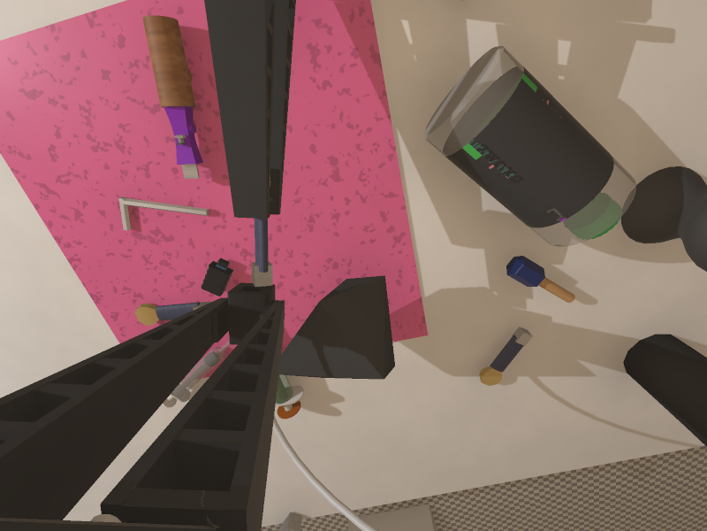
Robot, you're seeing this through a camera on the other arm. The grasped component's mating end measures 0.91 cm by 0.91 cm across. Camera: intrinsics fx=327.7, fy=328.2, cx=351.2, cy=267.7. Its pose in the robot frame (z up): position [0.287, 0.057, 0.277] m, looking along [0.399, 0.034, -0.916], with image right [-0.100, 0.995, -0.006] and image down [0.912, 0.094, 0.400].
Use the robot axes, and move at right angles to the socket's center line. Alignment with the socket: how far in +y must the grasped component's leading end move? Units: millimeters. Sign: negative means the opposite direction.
-4.6
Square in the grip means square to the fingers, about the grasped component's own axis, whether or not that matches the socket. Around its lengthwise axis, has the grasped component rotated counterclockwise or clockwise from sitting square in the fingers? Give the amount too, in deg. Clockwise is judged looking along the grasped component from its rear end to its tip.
26° counterclockwise
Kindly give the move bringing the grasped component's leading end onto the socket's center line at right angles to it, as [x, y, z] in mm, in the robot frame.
[-0.1, -4.6, 1.7]
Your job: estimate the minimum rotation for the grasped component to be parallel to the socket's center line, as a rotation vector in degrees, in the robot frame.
[0, -1, 0]
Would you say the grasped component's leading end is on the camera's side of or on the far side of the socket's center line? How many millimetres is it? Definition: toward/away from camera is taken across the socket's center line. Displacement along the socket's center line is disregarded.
0.4 mm to the far side
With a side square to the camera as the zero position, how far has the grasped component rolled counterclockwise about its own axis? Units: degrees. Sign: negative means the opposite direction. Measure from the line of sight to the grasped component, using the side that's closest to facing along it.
11
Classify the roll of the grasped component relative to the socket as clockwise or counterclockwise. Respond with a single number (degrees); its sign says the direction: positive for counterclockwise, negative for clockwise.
26
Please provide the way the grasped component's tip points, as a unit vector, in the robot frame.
[0.98, 0.05, 0.17]
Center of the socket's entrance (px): [252, 288]
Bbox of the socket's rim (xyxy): [239, 285, 264, 291]
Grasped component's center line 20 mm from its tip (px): [261, 246]
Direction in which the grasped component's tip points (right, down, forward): [-0.05, 0.97, 0.24]
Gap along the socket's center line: 2.2 mm
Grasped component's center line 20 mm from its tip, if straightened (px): [261, 246]
